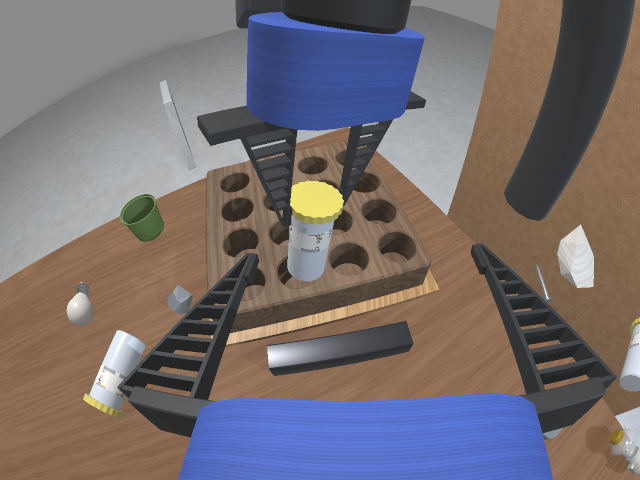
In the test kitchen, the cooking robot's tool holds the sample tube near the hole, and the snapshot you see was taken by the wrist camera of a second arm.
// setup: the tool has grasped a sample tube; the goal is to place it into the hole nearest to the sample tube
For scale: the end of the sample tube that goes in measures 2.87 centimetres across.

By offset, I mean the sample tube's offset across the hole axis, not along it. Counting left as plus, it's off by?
-7 mm
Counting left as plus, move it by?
7 mm
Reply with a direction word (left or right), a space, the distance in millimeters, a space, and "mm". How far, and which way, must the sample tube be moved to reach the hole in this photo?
left 7 mm
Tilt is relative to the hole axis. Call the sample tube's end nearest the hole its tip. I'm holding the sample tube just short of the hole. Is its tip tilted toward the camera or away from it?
Toward the camera.
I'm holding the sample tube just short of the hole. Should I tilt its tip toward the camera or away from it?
Away from the camera.
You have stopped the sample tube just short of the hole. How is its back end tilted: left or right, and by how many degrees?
Right, 10°
